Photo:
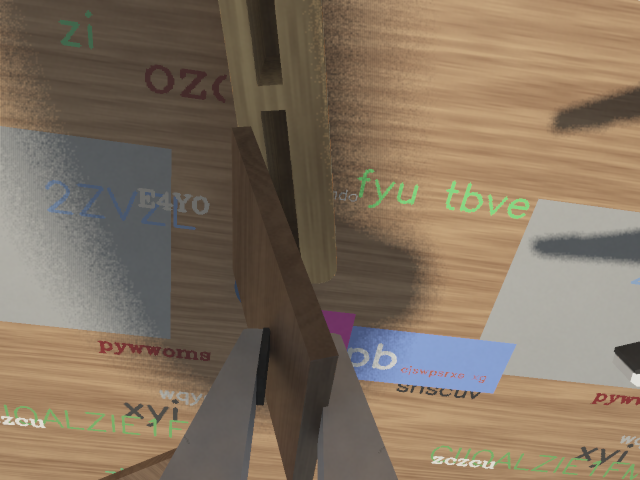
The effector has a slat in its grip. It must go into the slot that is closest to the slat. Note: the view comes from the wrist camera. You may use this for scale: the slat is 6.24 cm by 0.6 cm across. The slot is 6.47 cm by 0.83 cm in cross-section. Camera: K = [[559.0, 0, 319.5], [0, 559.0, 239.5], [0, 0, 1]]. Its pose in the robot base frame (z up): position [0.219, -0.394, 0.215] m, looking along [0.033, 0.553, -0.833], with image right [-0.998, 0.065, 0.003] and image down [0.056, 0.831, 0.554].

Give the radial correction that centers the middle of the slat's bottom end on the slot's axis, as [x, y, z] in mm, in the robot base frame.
[-13.9, 3.0, 0.0]
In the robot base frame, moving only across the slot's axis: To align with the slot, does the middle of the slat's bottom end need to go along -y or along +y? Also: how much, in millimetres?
3.0 mm +y
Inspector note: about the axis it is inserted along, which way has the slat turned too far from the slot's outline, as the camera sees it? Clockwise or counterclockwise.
clockwise
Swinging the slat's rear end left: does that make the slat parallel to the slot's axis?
Yes
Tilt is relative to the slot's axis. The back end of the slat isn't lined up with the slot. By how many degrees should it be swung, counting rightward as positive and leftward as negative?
-18°
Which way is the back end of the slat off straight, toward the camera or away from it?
Away from the camera, by 7°.
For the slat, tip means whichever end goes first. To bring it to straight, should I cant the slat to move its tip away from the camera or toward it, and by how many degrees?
Tip away from the camera, 7°
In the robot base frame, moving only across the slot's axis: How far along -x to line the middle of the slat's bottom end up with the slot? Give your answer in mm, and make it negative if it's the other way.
13.9
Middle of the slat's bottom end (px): (240, 204)
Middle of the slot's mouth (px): (283, 196)
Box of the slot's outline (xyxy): [260, 110, 301, 268]
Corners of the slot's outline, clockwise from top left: (260, 111), (285, 110), (301, 267), (280, 268)
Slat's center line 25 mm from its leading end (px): (255, 254)
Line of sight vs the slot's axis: 29°
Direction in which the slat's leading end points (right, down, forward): [-0.29, -0.67, 0.68]
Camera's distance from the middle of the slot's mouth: 20.4 cm
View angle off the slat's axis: 41°
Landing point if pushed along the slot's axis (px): (243, 191)
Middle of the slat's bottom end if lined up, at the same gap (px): (281, 210)
